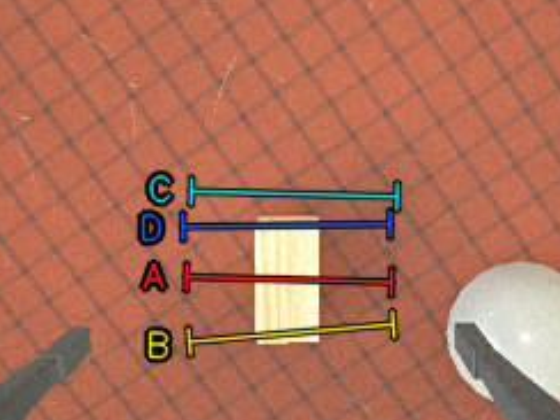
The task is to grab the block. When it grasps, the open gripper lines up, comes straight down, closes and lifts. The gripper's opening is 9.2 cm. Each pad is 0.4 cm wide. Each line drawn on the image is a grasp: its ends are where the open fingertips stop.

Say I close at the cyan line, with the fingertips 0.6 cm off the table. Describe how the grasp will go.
The fingers miss it, and close on air.
